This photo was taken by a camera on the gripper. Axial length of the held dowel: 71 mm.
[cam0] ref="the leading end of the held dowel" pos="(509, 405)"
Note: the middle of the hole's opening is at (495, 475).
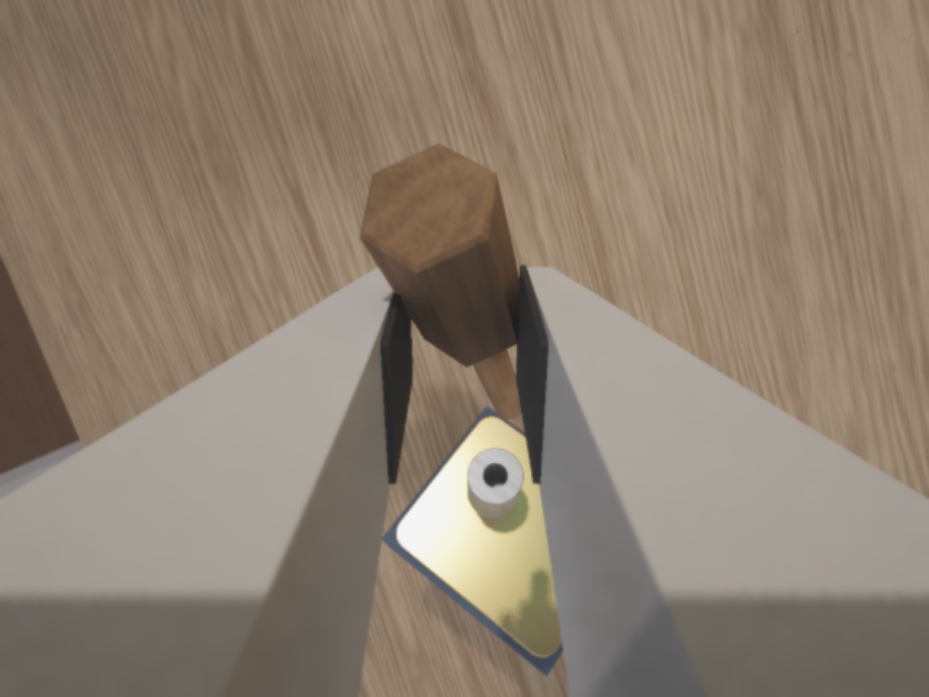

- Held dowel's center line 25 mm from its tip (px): (492, 363)
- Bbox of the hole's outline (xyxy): [482, 462, 508, 488]
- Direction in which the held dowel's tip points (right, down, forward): [0.18, 0.36, 0.92]

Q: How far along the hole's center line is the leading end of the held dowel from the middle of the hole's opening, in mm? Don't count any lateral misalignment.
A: Can't tell exactly when looking along the axis: roughly 69 to 90 mm. A side view would help.
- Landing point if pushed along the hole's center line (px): (493, 492)

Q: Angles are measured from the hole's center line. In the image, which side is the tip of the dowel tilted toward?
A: Right

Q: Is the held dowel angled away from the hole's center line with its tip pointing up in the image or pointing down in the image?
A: Up

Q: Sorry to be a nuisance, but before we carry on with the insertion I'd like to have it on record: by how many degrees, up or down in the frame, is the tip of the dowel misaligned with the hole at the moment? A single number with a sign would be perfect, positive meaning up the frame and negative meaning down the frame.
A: +3°

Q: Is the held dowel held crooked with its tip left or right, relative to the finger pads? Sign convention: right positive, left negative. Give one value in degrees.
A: +10

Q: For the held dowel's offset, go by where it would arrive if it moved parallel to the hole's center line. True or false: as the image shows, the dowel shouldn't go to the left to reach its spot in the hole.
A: True

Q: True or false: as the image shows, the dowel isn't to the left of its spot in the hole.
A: False

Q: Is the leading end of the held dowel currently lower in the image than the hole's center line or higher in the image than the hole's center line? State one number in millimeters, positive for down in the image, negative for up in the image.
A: +5

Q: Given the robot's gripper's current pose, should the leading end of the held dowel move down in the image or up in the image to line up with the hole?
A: Up
